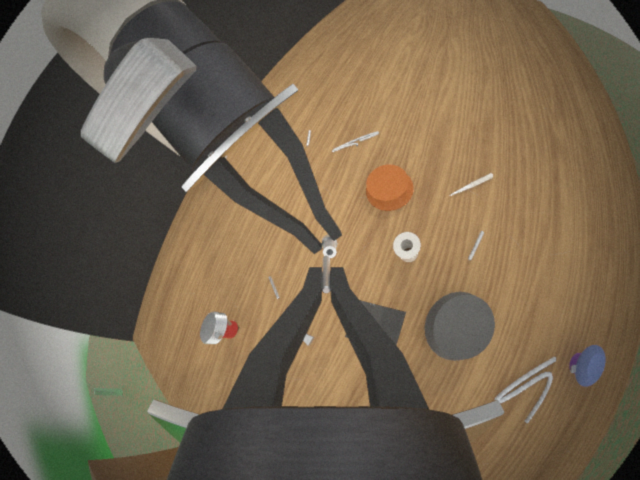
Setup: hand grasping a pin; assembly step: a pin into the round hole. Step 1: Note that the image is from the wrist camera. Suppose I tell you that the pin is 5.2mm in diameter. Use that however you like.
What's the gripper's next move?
Shift the pin 2.8 mm right. Then slide it straight in.
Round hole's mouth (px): [329, 252]
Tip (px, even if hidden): [326, 258]
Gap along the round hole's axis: 11.0 mm
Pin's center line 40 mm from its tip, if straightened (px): [326, 288]
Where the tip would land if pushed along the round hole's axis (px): [326, 252]
